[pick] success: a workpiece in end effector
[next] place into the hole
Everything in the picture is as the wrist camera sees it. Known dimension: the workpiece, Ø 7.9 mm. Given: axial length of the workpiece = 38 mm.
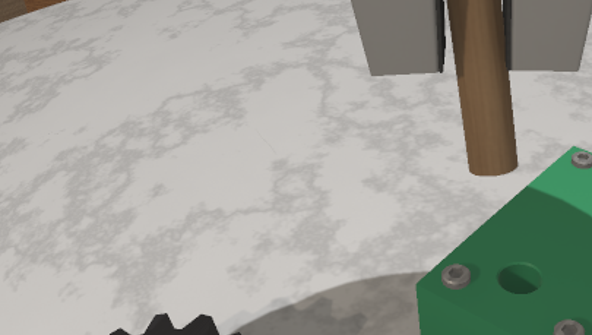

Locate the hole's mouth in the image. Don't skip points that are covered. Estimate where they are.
(520, 277)
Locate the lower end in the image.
(493, 167)
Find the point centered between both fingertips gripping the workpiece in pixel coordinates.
(474, 57)
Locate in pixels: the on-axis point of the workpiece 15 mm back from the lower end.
(483, 76)
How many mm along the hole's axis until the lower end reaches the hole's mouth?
27.1 mm
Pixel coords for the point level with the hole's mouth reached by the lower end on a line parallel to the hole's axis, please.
(490, 287)
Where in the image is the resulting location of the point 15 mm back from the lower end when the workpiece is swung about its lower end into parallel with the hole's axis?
(495, 83)
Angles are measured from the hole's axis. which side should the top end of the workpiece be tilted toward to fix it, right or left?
right
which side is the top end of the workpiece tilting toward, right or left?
left
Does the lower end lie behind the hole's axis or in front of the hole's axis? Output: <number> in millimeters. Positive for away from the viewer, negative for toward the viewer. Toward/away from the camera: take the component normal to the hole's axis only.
-3.1
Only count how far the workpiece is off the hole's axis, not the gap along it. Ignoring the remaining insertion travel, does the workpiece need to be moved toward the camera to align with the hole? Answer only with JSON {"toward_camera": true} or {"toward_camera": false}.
{"toward_camera": false}
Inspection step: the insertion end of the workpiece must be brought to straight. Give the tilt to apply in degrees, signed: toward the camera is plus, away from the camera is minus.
-12°
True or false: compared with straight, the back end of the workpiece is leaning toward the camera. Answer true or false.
false
